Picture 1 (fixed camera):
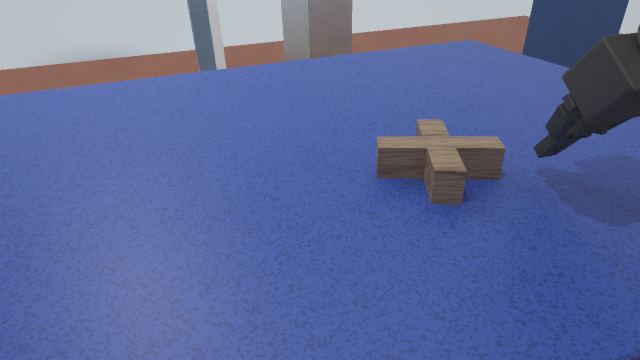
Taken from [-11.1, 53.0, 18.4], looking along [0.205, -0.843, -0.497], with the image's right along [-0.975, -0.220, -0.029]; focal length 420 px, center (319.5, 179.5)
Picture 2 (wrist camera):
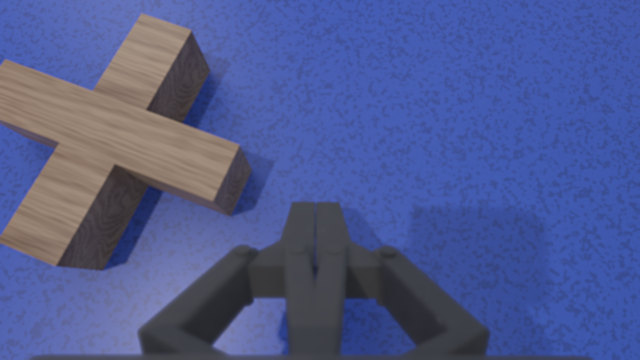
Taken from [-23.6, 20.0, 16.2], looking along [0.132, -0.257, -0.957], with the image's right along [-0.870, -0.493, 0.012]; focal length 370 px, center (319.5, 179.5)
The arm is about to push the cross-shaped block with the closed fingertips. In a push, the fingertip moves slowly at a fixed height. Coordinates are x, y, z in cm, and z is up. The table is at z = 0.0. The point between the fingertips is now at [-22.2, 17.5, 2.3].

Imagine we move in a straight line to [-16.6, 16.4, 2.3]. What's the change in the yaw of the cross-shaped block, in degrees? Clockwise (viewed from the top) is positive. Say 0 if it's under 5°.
-15

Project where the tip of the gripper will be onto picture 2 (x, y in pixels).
[210, 125]
